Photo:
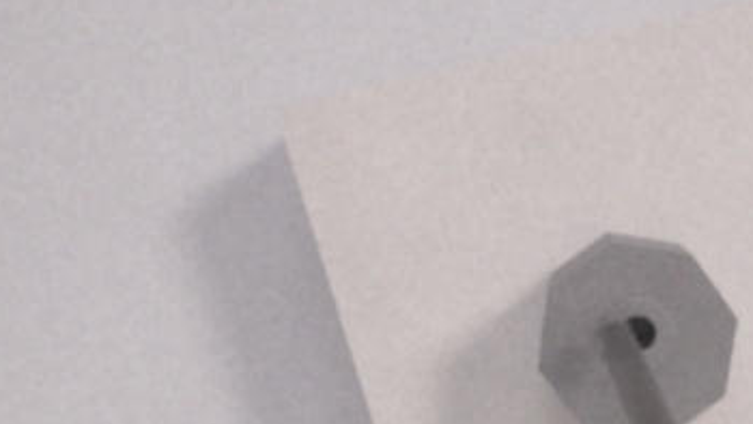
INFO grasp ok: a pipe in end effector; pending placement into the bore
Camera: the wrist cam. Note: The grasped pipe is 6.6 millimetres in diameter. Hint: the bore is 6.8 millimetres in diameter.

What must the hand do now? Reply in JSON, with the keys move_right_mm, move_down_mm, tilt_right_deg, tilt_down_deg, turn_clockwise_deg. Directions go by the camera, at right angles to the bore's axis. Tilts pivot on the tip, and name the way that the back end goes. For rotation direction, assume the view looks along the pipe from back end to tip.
{"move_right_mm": 4.4, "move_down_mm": 0.3, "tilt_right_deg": -3, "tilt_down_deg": -5, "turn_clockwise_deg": 0}
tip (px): (616,338)
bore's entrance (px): (638,334)
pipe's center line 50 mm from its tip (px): (650,417)
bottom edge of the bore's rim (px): (638,352)
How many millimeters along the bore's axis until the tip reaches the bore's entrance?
Unclear when looking along the axis: about 0 to 12 mm. A side view would help.
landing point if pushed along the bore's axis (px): (615,333)
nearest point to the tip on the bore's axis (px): (640,340)
